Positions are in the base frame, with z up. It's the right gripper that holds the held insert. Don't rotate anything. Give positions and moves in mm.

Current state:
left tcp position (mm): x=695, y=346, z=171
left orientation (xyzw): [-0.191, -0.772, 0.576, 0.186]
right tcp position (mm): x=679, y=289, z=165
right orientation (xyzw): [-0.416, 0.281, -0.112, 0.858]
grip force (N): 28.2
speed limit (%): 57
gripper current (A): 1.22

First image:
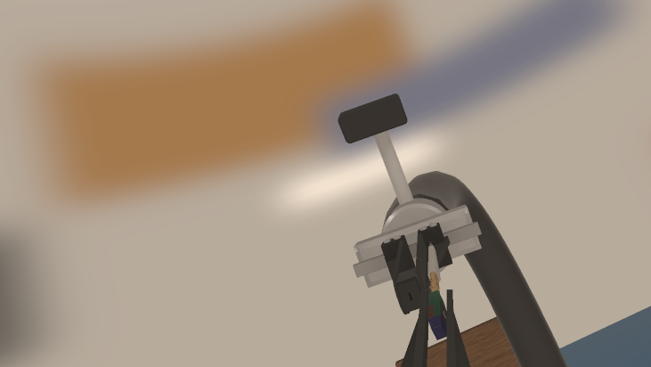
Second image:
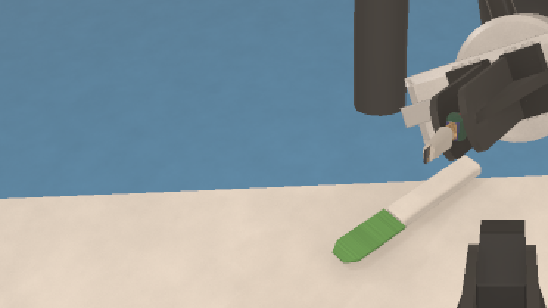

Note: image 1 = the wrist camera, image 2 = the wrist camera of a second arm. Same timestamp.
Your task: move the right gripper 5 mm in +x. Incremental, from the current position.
x=5, y=0, z=0
